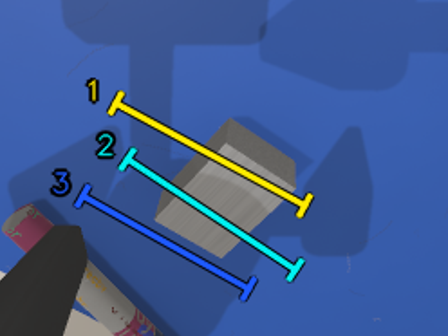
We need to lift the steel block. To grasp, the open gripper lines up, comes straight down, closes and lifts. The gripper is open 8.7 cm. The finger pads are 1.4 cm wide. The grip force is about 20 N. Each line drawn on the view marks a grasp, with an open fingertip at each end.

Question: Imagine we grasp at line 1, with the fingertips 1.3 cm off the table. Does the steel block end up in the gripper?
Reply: Yes.
